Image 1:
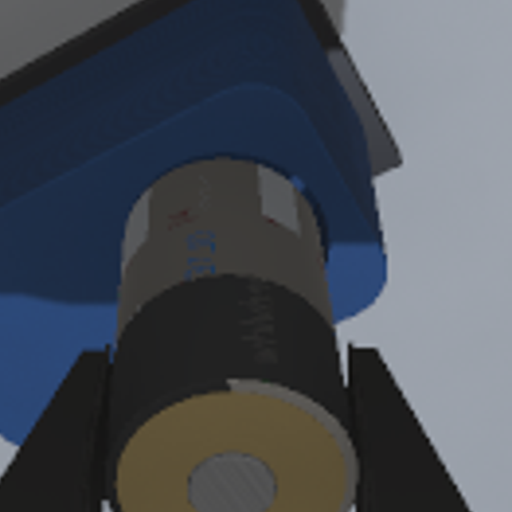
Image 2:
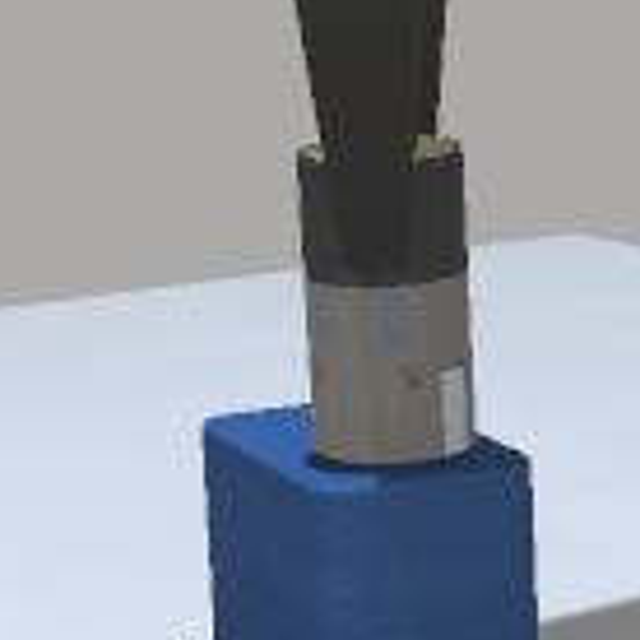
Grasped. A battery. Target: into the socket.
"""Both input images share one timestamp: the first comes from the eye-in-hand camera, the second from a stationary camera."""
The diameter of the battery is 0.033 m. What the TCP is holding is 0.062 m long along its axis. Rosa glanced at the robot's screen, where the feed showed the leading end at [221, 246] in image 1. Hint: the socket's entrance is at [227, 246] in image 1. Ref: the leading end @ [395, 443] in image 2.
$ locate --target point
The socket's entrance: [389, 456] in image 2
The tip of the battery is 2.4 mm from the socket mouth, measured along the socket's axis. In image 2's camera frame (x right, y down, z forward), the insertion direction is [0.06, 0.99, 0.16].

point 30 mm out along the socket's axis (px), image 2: [381, 310]
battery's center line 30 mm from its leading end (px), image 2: [387, 299]
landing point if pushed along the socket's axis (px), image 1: [222, 239]
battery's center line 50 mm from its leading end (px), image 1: [229, 431]
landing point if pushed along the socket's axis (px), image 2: [395, 455]

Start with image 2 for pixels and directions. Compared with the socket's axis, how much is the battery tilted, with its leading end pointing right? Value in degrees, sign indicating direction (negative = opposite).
0

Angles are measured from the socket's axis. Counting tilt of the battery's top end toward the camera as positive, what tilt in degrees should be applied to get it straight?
-2°

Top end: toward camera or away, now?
toward
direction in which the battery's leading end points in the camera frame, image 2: [0.07, 0.98, 0.20]
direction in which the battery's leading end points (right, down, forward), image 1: [-0.02, -0.59, 0.81]

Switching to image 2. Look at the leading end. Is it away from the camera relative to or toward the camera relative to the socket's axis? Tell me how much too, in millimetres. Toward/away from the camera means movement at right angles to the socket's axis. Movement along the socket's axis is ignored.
away, 0.7 mm
